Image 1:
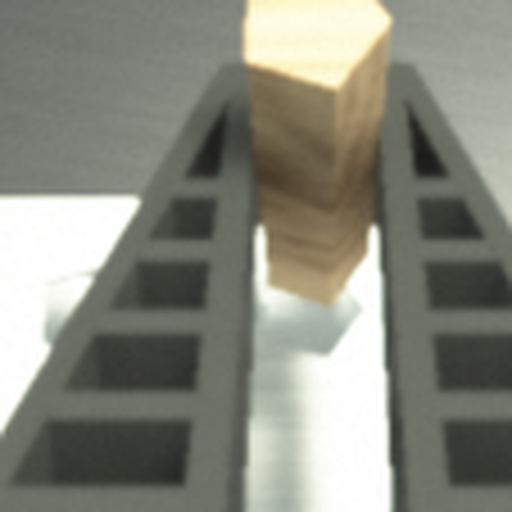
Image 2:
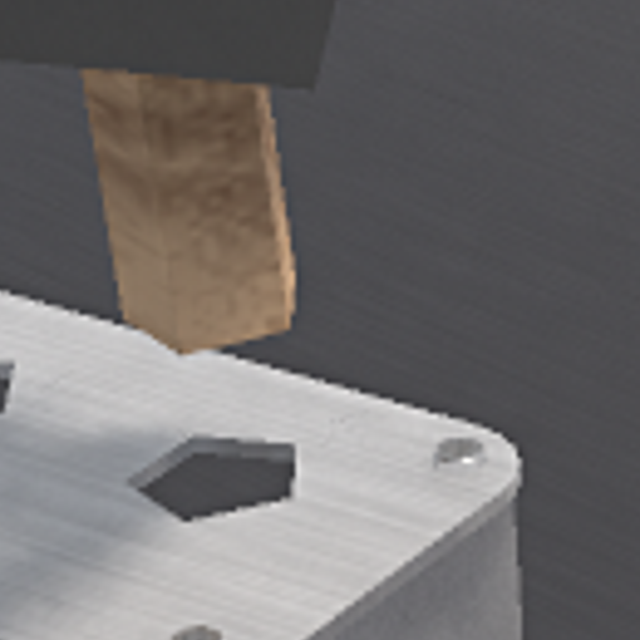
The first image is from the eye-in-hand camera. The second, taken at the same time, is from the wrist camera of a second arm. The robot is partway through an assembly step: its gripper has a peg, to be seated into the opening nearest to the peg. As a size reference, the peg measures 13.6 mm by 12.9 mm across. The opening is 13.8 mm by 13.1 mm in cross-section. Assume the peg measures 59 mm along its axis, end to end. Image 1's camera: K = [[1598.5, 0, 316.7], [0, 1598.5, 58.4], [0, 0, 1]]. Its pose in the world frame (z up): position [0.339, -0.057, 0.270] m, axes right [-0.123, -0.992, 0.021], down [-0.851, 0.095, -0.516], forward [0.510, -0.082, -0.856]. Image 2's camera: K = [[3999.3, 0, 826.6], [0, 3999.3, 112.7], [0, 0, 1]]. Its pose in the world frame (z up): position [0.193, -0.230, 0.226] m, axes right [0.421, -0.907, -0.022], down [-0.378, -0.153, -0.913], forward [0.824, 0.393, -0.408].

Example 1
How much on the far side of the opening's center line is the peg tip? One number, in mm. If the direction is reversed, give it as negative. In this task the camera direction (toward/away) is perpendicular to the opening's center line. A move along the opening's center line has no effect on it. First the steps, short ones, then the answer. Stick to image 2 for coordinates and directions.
Image 2: leading end at (216, 310), opening at (218, 476)
Image 1: leading end at (313, 255), opening at (311, 309)
Let g be the gap along the axis, d the offset away from image 2's camera, and s the offset to the right in image 2
s ≈ 1.1 mm
In image 2 it looks 12.5 mm out along the axis: 0.88 g + 0.48 d = 12.5
In image 1 it looks -0.1 mm across the axis (right is positive): -0.71 d + 0.71 s = -0.1
Solving: g = 13.5 mm, d = 1.2 mm
Answer: 1.2
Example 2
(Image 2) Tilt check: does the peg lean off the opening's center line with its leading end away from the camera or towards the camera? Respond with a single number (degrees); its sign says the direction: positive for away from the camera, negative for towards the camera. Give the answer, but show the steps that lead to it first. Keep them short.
If it were straight, the peg would be seen about 64° from end-on
It's seen about 62° from end-on
Its rear end leans 64 - 62 = 2° towards the camera, so its leading end points away from the camera
Answer: 2
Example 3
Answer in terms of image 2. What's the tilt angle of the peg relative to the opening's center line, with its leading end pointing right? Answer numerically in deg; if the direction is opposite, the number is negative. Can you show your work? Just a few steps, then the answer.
Leading end at (216, 310)
10 mm back along its center line: (198, 193)
If it were straight, that would be at (205, 191)
The difference has a component of 7.3 px left
At about 13.48 px/mm, that's 7.3 / 13.48 = 0.5 mm
Its rear end leans asin(0.5 / 10) = 3° that way, so its leading end points right
Answer: 3
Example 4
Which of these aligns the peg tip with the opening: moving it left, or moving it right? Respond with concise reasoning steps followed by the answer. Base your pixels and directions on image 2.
Leading end at (216, 310), opening at (218, 476)
Gap along the axis ≈ 13.6 mm
Pushed straight in, it lands at (231, 466)
Its miss has a component of 14.3 px right
Scale that way ≈ 13.09 px/mm
Offset = 14.3 / 13.09 = 1.1 mm
Answer: left
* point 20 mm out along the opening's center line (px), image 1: (314, 245)
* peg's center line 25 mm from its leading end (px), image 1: (312, 173)
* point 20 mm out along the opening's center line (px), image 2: (195, 242)
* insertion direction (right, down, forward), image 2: [0.02, 0.91, 0.41]
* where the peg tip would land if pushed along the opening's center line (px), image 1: (311, 298)
